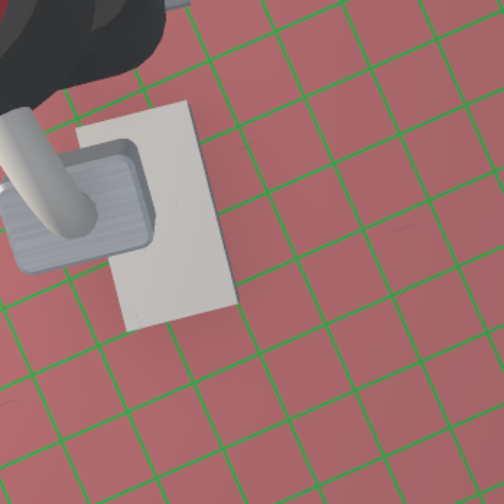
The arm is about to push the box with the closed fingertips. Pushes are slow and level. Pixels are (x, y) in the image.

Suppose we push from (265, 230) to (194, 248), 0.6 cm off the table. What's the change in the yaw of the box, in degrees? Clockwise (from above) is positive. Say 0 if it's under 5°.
19
